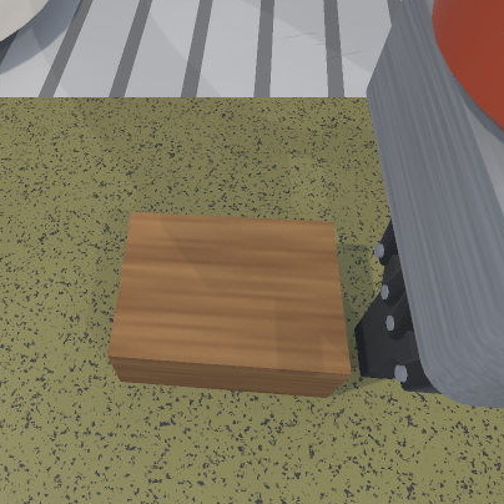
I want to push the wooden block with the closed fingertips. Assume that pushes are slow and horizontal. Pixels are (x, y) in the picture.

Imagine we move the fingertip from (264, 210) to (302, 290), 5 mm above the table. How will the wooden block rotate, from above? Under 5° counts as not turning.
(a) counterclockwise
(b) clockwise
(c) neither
b
